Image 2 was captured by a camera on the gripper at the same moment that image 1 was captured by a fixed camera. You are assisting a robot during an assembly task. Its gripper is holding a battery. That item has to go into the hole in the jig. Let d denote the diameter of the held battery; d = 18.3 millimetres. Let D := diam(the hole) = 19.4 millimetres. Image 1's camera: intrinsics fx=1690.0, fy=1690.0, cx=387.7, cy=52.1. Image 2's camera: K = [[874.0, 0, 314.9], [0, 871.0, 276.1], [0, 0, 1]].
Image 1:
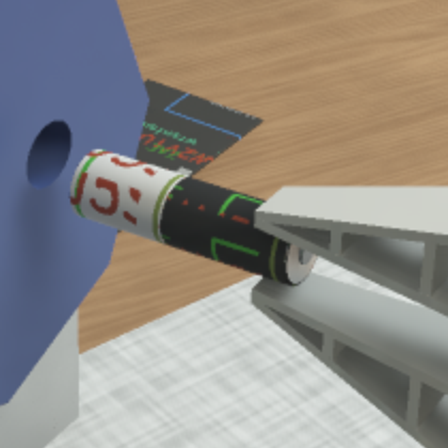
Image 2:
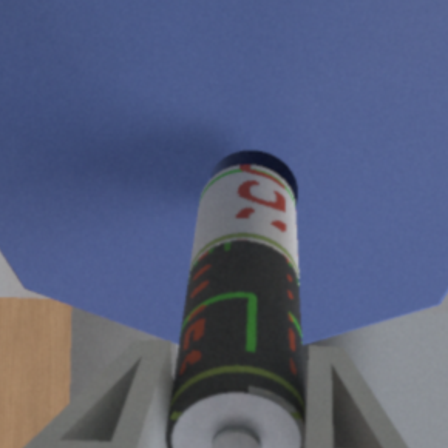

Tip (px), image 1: (90, 182)
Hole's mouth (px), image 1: (49, 154)
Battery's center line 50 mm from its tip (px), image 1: (252, 234)
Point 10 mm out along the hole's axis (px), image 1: (79, 165)
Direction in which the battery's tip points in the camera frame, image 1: [-0.88, -0.23, 0.41]
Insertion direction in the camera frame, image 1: [-0.88, -0.28, 0.38]
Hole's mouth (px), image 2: (252, 191)
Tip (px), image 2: (247, 207)
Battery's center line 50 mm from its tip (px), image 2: (240, 370)
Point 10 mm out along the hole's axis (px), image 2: (249, 213)
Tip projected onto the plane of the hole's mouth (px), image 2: (254, 168)
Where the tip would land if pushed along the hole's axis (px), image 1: (36, 162)
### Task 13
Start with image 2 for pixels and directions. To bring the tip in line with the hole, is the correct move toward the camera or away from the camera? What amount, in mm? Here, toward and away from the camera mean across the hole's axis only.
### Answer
Away, 5 mm
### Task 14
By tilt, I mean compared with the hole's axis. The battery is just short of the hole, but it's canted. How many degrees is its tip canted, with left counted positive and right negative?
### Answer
+3°
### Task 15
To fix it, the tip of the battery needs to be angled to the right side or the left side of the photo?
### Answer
It needs to be angled to the right side.
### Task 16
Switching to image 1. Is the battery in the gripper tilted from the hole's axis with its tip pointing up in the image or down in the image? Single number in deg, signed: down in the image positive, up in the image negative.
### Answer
3
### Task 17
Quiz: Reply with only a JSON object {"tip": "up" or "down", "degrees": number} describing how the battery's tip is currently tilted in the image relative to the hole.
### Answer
{"tip": "down", "degrees": 3}
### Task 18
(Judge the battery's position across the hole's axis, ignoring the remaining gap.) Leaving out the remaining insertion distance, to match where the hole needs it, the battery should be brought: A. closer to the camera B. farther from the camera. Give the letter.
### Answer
B
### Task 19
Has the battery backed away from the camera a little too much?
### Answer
No
